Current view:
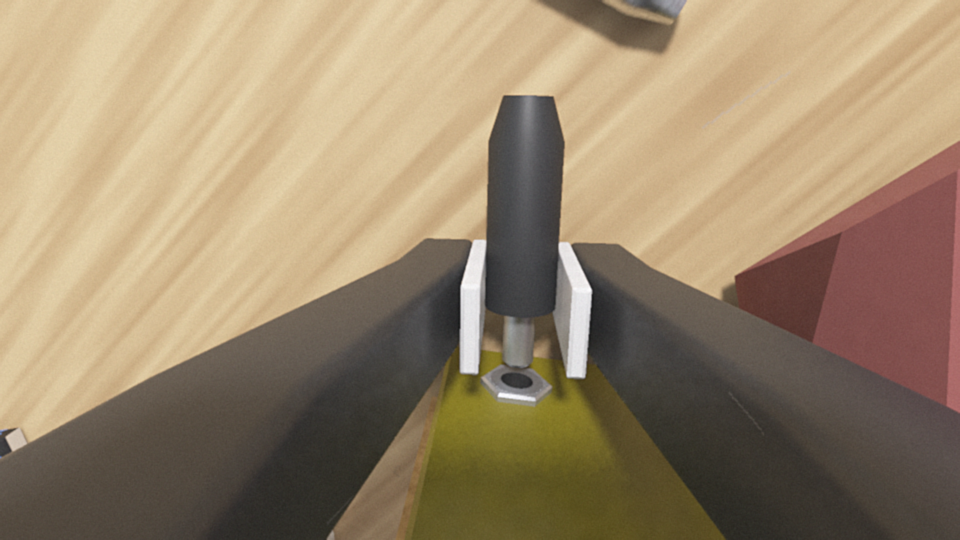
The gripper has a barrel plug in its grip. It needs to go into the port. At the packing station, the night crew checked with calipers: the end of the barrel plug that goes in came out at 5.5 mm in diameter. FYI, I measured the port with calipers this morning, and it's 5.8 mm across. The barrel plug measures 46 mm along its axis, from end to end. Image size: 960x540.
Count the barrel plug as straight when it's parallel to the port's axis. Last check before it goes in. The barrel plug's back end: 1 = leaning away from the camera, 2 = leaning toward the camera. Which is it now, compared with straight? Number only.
1

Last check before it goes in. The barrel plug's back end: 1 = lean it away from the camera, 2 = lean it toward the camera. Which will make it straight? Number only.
2
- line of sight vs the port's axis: 62°
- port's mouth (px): (516, 380)
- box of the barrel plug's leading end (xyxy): [507, 358, 528, 368]

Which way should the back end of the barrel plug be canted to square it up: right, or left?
It should be canted right.

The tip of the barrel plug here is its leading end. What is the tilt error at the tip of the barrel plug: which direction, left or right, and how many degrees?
Right, 6°
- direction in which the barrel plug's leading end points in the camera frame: [-0.02, 0.96, 0.26]
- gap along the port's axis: 1.8 mm
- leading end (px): (517, 363)

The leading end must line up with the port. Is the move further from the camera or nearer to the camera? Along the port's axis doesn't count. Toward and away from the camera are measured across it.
nearer

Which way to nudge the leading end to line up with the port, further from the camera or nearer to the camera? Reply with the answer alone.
nearer
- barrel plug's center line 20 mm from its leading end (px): (521, 255)
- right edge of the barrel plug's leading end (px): (528, 364)
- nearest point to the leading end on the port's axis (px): (518, 371)
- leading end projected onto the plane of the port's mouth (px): (516, 372)
